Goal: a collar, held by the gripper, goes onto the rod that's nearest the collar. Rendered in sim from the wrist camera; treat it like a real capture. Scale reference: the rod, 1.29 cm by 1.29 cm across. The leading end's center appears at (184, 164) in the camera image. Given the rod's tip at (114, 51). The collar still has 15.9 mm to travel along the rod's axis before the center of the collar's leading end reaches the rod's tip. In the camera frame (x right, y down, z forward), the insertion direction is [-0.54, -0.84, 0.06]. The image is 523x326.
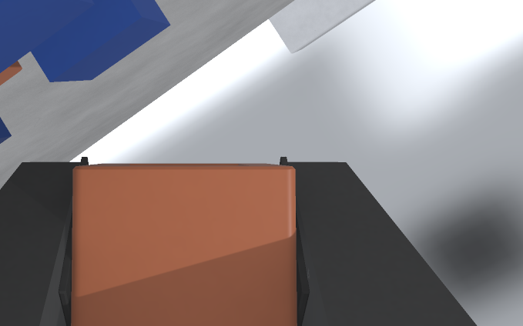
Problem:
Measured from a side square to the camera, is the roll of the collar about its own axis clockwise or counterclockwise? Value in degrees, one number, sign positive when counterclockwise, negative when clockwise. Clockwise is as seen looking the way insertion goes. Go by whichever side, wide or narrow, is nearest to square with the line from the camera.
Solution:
0

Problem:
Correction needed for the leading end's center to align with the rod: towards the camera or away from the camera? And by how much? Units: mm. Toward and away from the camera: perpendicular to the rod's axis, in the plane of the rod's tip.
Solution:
Away, 0.2 mm

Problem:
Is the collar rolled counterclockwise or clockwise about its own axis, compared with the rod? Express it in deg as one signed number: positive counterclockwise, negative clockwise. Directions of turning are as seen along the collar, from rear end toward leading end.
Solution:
-15

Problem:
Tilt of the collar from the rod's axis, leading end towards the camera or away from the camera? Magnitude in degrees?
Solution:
Towards, 1°

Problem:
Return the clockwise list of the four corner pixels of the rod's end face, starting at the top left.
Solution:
(49, 82), (141, 17), (170, 25), (91, 80)

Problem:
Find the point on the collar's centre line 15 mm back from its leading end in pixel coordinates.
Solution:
(184, 293)

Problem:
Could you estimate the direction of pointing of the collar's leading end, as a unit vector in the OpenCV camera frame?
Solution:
[0.00, -1.00, 0.07]

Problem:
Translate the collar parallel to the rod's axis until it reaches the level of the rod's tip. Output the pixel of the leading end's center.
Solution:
(112, 52)

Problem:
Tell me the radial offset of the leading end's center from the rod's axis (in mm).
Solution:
0.2 mm
